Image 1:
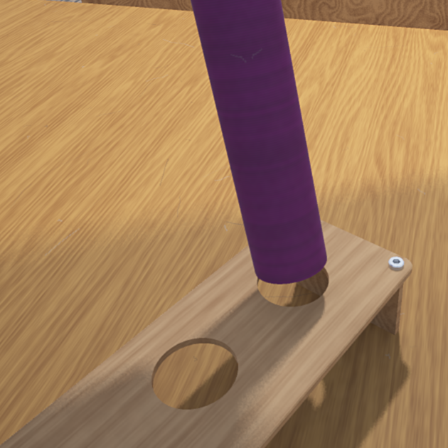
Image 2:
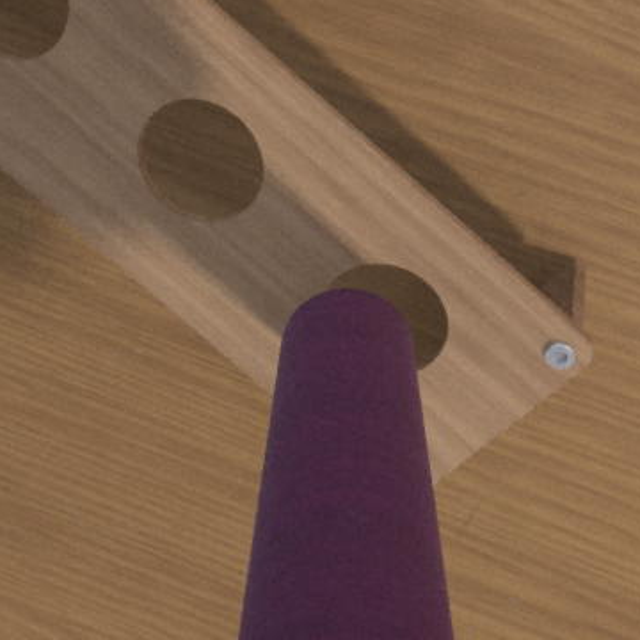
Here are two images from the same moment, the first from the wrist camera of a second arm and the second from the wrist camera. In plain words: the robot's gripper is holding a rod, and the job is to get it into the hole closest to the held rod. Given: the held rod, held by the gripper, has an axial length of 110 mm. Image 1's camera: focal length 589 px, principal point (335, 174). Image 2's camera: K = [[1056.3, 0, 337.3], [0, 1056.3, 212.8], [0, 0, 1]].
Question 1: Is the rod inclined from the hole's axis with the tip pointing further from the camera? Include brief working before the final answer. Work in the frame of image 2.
Tip at (346, 349)
50 mm back along its center line: (346, 502)
If it were straight, that would be at (269, 536)
The difference has a component of 52.9 px nearer to the camera
At about 5.35 px/mm, that's 52.9 / 5.35 = 9.9 mm
Its tail end leans asin(9.9 / 50) = 11° that way, so its tip points further from the camera
Answer: Yes
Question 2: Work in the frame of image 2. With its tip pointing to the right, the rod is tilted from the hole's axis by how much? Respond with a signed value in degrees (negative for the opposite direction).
-9
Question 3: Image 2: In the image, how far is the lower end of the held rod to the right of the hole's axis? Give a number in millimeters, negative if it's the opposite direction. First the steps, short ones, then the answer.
Tip at (346, 349), hole at (383, 321)
Gap along the axis ≈ 12.0 mm
Pushed straight in, it lands at (360, 316)
Its miss has a component of 23.1 px to the left
Scale that way ≈ 5.18 px/mm
Offset = 23.1 / 5.18 = 4.5 mm
Answer: -4.5
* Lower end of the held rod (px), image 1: (291, 263)
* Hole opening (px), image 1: (293, 279)
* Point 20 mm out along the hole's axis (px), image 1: (291, 236)
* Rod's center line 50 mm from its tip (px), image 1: (261, 120)
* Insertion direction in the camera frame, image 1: [-0.01, 0.82, 0.57]
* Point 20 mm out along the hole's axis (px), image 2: (362, 378)
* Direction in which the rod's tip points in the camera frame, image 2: [0.01, -0.30, 0.95]
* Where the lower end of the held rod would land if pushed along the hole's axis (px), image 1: (292, 289)
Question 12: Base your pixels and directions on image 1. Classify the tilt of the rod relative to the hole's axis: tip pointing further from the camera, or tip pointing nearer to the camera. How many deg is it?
Nearer, 13°
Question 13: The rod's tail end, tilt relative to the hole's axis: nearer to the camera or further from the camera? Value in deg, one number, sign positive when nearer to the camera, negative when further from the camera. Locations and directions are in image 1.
-13
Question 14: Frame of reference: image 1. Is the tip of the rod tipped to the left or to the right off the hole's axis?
Right
